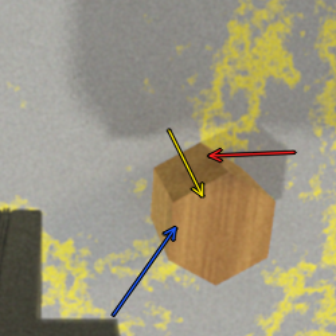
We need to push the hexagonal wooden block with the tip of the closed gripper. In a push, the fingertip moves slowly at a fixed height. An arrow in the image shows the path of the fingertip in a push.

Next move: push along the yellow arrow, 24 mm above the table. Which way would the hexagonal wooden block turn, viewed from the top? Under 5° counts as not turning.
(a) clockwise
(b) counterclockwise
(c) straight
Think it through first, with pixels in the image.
The push goes from (168, 130) to (202, 195).
In the image, it goes mostly down.
The center of mass is at (208, 210). Projected to the push's height, it's at (212, 215).
The push's line passes through the center of mass.
Pushing down, through the center of mass, slides it with almost no turn.
Answer: c
